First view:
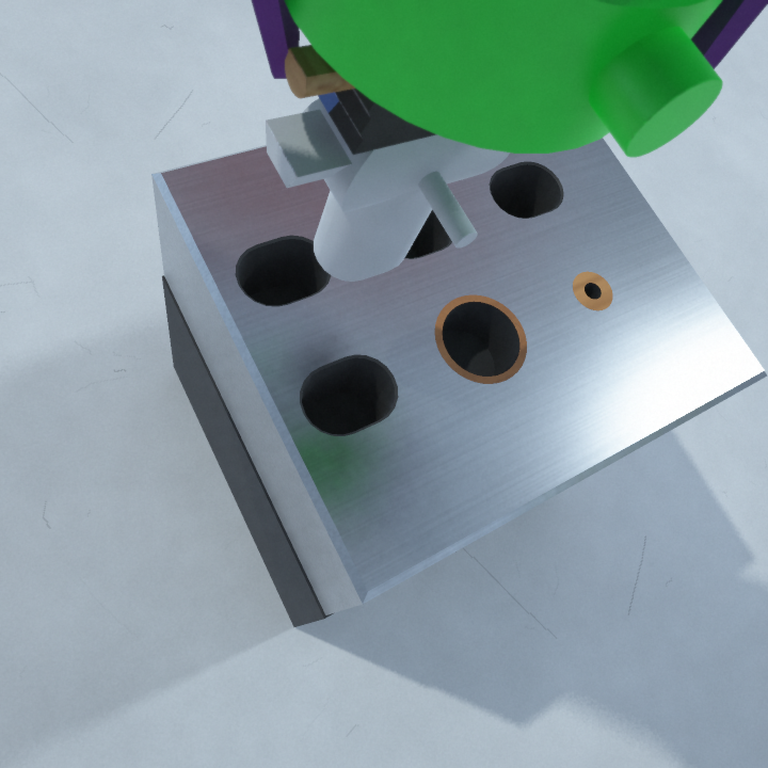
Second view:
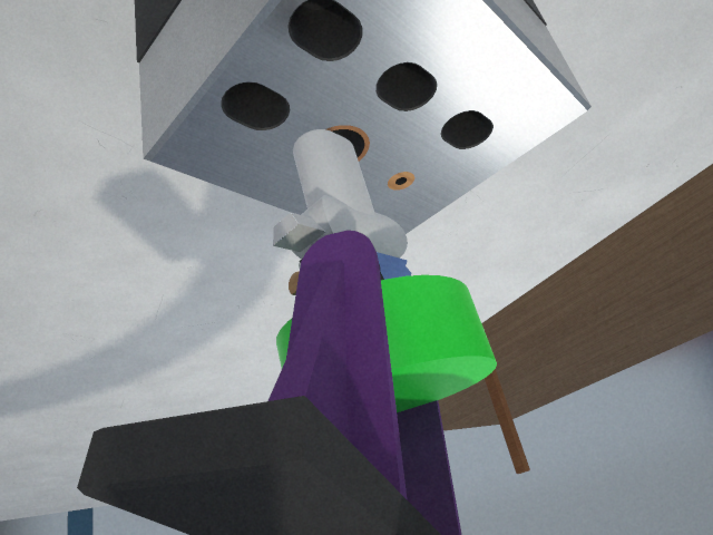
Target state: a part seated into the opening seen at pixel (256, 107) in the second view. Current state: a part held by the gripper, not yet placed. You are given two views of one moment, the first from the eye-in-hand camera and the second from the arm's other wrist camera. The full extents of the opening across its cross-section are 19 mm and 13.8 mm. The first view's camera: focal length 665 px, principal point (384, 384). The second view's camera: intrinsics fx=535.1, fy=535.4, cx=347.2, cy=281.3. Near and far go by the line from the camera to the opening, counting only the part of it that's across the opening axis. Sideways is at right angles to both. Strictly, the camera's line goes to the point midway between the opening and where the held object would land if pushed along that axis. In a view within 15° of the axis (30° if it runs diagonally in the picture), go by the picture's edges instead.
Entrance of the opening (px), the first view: (349, 394)
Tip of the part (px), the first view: (359, 249)
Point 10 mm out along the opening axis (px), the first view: (360, 375)
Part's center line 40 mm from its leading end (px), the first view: (447, 52)
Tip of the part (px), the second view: (323, 148)
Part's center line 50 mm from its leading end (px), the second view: (378, 335)
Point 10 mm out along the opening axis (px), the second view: (261, 134)
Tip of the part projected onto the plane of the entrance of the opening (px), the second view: (305, 76)
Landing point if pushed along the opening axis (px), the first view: (334, 317)

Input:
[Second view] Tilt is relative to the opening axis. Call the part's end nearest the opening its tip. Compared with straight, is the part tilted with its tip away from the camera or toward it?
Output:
It's tilted with its tip toward the camera.

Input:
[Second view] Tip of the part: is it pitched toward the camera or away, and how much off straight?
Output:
Toward, 2.5°

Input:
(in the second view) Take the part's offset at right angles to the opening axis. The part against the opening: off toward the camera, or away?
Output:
toward the camera

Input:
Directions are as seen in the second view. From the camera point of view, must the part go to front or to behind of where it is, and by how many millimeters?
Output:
To behind, 7.5 mm

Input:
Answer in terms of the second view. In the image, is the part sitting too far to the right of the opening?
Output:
Yes

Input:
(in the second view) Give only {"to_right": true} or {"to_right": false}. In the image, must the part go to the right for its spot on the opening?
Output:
{"to_right": false}

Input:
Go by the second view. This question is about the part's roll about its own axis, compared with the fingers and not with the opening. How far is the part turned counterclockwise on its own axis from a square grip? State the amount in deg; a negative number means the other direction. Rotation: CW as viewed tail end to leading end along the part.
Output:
28.8

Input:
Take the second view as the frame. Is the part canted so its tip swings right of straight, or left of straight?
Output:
Left

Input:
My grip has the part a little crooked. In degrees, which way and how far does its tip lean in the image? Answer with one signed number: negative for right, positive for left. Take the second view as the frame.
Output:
2.4°

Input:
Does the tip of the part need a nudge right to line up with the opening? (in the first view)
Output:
Yes

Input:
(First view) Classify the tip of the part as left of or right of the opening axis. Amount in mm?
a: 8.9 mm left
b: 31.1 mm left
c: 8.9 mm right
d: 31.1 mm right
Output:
a
